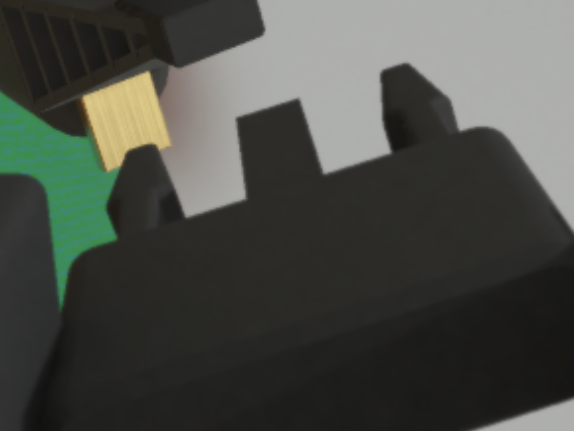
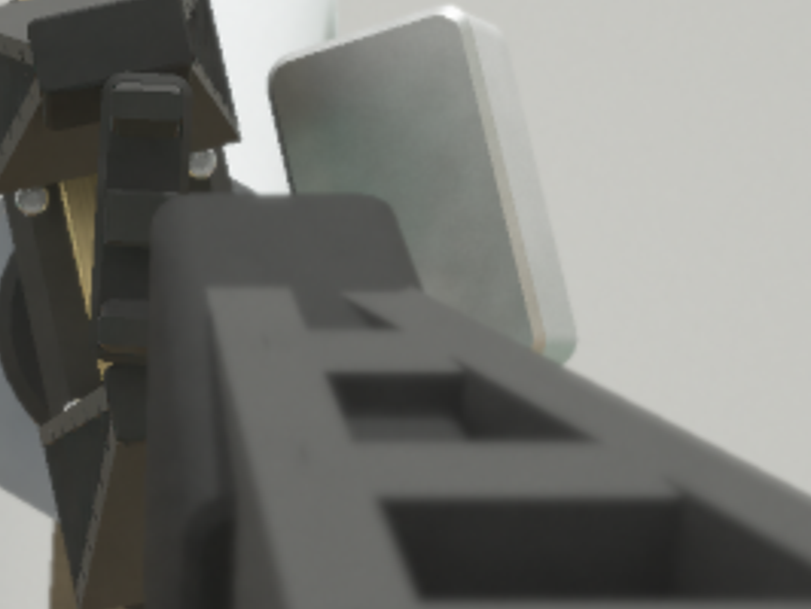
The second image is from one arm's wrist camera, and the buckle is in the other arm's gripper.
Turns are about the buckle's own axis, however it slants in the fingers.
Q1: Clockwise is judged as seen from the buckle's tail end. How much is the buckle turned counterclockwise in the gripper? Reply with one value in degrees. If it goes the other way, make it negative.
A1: 16
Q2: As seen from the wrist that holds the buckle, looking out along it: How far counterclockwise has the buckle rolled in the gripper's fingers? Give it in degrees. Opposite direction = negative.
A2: 16
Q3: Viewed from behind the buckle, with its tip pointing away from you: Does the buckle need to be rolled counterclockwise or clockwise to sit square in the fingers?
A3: Clockwise
